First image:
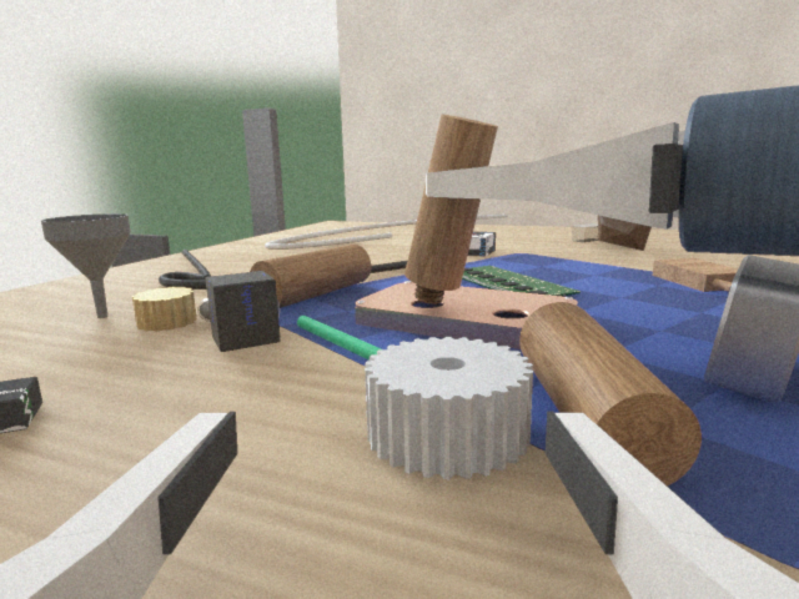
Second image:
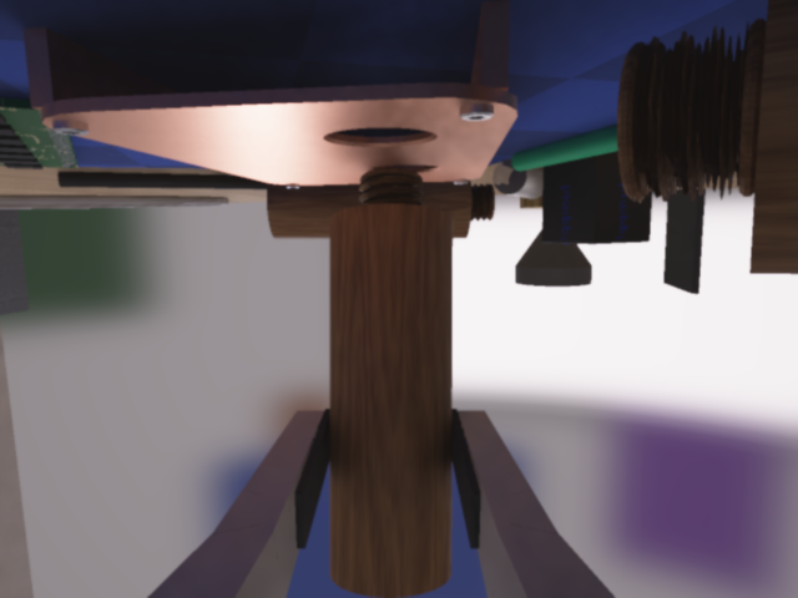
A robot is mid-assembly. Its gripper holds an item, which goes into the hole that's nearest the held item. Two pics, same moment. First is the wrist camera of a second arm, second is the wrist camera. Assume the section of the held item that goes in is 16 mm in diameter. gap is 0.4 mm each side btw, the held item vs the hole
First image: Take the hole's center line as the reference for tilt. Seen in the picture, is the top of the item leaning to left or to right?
right

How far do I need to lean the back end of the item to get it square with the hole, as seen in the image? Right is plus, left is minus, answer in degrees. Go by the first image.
-13°

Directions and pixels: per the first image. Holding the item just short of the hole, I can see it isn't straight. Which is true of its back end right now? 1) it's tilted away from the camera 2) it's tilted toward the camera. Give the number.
2

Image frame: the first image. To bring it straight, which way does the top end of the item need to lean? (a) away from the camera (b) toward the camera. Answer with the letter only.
a

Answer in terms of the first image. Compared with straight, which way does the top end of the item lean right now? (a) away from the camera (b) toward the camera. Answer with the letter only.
b

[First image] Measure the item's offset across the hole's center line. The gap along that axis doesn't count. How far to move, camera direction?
4 mm toward the camera.

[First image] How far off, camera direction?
4 mm too far from the camera.

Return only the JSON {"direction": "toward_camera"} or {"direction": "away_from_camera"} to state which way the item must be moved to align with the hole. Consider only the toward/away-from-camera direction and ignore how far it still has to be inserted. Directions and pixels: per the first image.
{"direction": "toward_camera"}
